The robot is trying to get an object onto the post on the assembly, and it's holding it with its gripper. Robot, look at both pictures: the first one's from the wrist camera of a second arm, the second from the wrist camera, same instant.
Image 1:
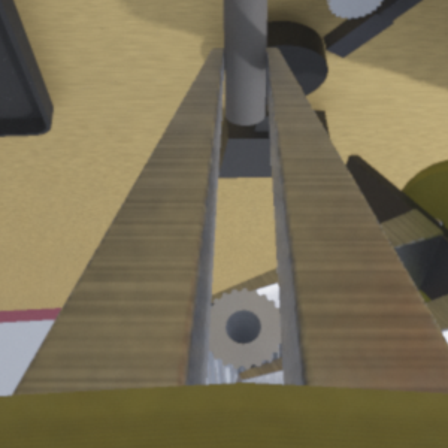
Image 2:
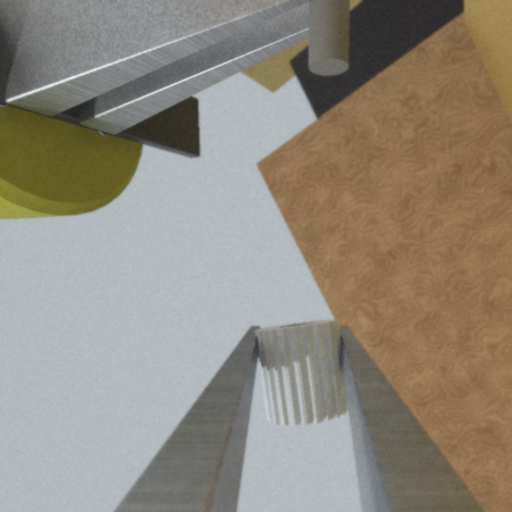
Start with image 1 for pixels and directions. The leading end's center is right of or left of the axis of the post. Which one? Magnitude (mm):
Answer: 0 mm

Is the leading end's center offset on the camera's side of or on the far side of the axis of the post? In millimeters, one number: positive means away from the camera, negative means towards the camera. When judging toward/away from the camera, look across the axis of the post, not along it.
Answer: -8

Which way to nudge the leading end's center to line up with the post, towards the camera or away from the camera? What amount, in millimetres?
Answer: Away, 8 mm

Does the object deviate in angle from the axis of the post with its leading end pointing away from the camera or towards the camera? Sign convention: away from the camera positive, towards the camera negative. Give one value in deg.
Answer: -9.1

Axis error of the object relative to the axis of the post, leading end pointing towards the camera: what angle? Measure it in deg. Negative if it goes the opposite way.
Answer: 9.1

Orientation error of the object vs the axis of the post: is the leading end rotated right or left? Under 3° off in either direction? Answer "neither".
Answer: neither
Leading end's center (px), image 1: (243, 326)
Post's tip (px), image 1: (245, 114)
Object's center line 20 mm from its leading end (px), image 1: (245, 365)
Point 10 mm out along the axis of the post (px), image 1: (245, 152)
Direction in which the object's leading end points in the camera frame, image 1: [-0.02, -0.80, -0.60]
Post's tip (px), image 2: (328, 67)
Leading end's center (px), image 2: (296, 324)
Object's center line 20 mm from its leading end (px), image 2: (306, 402)
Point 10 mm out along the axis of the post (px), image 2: (327, 117)
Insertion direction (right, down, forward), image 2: [0.00, -0.98, -0.19]
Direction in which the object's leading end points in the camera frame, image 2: [-0.13, -0.99, -0.09]
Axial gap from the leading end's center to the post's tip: 57 mm
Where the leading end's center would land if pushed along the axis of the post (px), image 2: (296, 75)
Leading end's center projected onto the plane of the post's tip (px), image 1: (243, 135)
